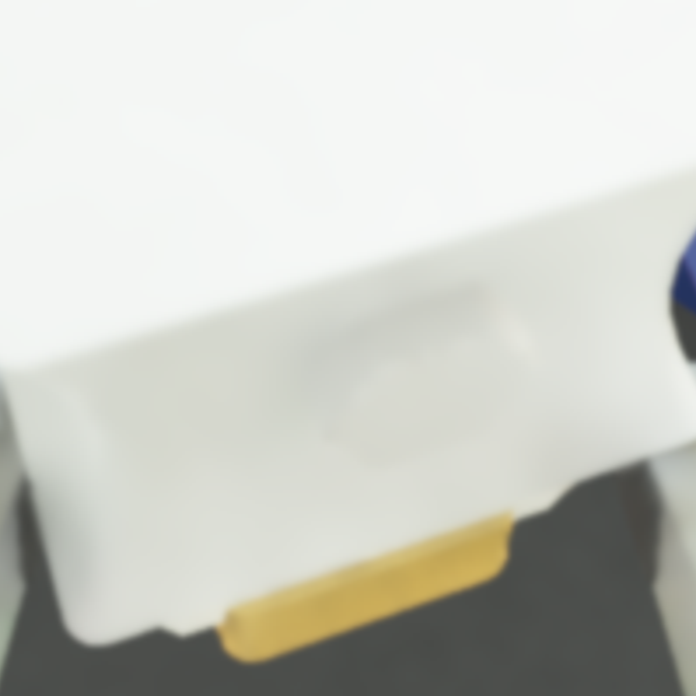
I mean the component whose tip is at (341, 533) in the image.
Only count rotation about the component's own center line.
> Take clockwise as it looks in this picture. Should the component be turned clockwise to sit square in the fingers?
Yes

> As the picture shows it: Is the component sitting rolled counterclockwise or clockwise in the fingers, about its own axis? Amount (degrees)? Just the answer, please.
Counterclockwise, 19.9 degrees
